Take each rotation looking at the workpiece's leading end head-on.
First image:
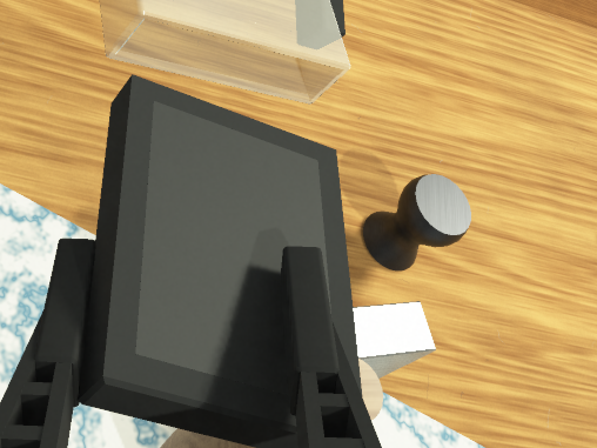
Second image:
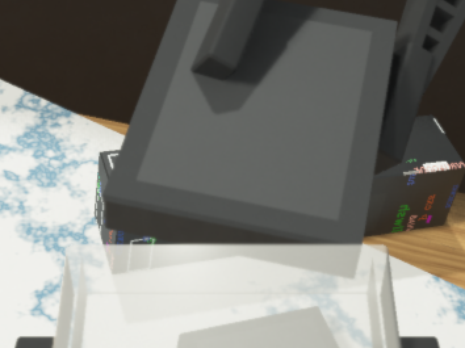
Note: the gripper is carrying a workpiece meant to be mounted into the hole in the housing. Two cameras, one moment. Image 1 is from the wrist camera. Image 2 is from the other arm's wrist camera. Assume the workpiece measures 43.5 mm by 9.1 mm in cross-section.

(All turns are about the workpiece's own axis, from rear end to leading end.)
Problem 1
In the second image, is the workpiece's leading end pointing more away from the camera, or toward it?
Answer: Toward

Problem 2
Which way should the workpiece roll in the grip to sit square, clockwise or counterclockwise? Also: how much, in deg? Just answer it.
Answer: 27° clockwise
